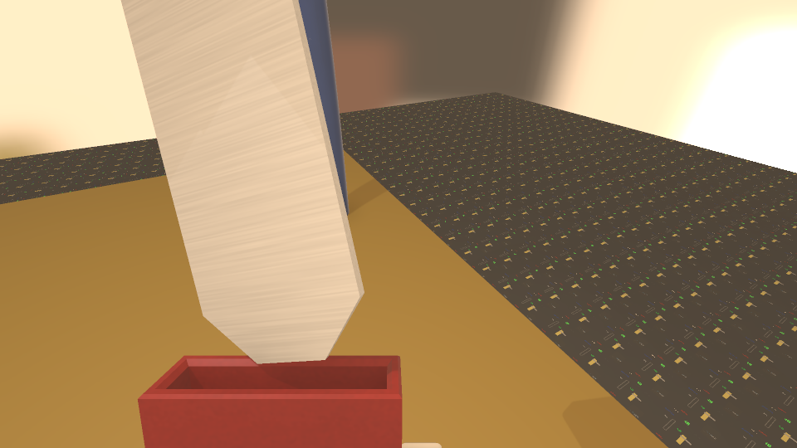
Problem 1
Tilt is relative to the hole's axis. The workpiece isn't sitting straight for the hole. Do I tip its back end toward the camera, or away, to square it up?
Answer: Toward
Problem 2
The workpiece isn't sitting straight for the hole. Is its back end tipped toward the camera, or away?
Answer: Away
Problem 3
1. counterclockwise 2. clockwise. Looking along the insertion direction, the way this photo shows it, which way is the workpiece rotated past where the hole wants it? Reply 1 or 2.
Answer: 2
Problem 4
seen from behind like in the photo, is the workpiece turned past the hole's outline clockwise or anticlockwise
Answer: clockwise
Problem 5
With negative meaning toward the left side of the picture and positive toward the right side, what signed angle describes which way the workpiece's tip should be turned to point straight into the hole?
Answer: -9.4°
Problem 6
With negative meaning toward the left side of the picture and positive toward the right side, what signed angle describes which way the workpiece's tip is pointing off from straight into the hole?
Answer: +9.4°
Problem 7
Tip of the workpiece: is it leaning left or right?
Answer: Right.
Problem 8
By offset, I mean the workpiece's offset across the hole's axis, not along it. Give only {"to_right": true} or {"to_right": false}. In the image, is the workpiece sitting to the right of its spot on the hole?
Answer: {"to_right": true}
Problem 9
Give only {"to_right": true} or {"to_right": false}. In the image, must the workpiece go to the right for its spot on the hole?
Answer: {"to_right": false}
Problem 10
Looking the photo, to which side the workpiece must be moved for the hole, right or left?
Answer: Left
